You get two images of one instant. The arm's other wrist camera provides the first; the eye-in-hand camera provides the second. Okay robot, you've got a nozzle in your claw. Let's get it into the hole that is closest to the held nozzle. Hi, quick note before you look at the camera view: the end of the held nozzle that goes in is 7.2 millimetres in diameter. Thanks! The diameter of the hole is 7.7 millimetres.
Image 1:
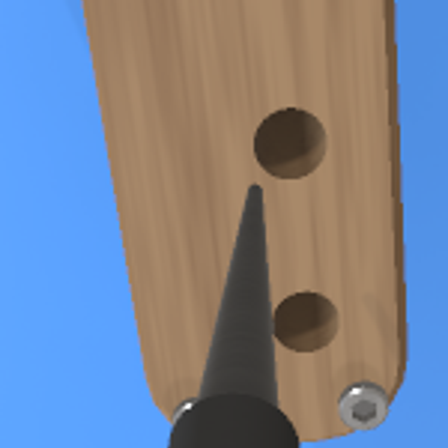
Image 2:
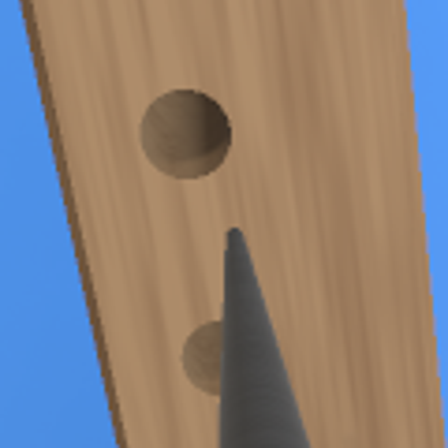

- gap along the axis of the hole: 15.3 mm
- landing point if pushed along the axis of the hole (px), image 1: (254, 125)
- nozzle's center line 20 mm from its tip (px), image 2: (250, 354)
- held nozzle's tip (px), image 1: (255, 191)
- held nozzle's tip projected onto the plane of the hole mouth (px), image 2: (231, 157)

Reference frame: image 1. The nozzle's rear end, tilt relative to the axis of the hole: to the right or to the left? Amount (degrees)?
2 degrees left

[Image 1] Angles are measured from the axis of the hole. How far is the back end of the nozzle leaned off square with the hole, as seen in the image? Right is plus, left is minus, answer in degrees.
-2°

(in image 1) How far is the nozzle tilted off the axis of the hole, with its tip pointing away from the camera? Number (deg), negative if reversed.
-1

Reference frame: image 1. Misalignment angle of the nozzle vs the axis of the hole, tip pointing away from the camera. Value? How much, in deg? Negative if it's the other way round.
-1
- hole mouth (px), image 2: (185, 135)

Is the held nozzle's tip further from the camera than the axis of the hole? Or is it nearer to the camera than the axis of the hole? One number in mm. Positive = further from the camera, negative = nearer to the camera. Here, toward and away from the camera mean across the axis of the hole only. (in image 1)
-2.2

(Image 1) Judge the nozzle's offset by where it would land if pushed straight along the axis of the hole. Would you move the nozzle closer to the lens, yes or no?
No
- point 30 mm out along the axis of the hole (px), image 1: (297, 284)
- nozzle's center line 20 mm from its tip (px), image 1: (246, 296)
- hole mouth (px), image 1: (290, 144)
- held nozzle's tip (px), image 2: (234, 236)
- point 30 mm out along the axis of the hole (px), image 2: (184, 300)
